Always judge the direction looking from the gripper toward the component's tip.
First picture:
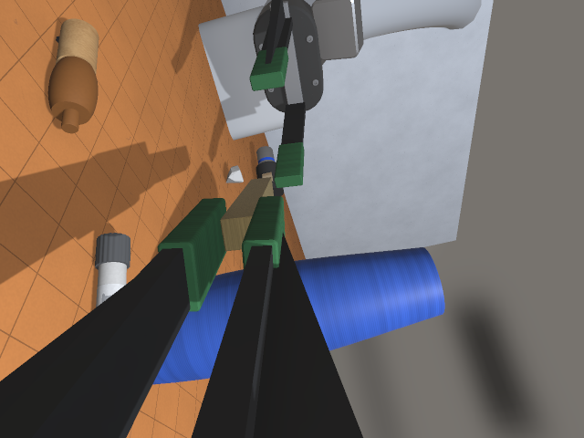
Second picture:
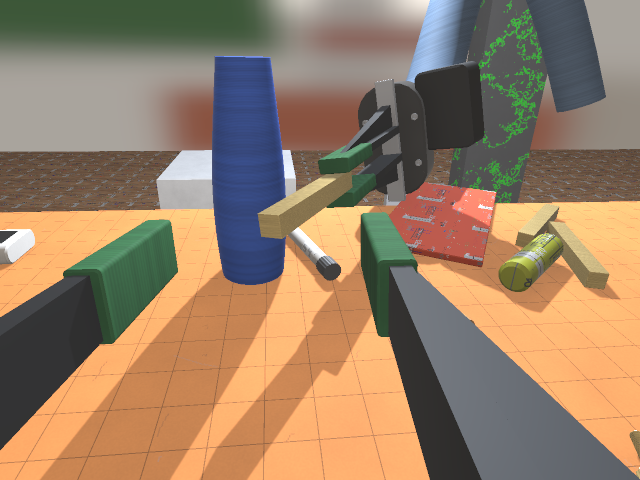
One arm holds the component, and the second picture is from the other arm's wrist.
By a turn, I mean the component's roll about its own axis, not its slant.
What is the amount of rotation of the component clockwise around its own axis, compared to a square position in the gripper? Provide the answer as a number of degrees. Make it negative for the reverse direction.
-5
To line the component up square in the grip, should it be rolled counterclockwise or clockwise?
Clockwise
